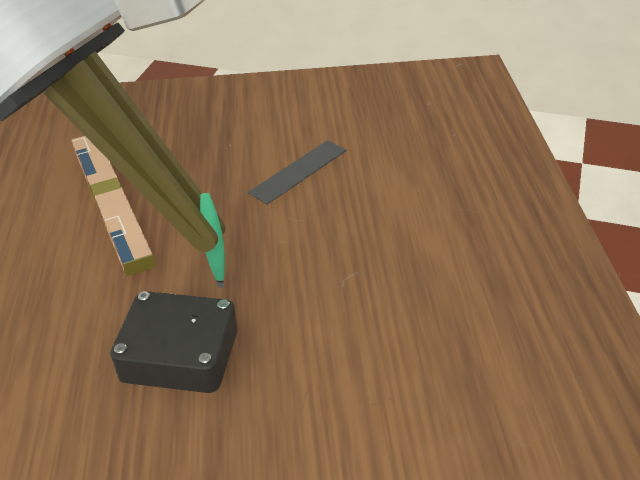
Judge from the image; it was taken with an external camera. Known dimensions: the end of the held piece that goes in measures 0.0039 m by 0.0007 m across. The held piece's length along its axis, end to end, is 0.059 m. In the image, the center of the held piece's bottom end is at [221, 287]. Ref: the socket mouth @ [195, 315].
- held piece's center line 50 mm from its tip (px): [207, 210]
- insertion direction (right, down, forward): [0.03, 0.74, 0.67]
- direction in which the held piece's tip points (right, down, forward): [0.06, 0.81, 0.59]
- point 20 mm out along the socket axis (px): [190, 289]
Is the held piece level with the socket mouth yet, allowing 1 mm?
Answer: yes
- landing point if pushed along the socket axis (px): [221, 287]
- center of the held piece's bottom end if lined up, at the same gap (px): [195, 315]
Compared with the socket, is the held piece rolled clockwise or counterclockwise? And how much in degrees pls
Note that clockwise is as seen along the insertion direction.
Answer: Unclear from this view: somewhere between 10.0 deg clockwise and 33.0 deg counterclockwise. I'd look again from closer, or from another side.
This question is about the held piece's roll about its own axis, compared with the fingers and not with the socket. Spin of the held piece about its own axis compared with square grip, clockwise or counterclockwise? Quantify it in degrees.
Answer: Can't tell exactly from this view: probably between 5.0 deg clockwise and 38.0 deg counterclockwise. I'd look again from closer, or from another side.
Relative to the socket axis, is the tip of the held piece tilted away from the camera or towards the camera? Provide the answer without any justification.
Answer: towards
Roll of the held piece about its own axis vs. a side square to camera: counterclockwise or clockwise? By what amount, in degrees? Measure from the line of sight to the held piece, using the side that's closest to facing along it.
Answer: Can't tell exactly from this view: somewhere between 38.0 deg clockwise and 4.0 deg counterclockwise. A closer look or another angle would help.
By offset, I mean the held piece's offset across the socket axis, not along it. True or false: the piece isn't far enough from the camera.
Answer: False
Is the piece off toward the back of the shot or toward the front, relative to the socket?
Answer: Toward the back
